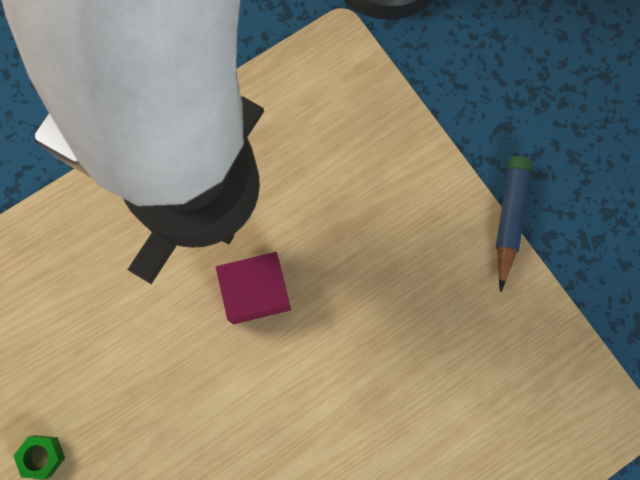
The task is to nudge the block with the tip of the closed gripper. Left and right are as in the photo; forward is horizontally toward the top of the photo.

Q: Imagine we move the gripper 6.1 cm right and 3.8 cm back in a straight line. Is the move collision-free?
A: No.
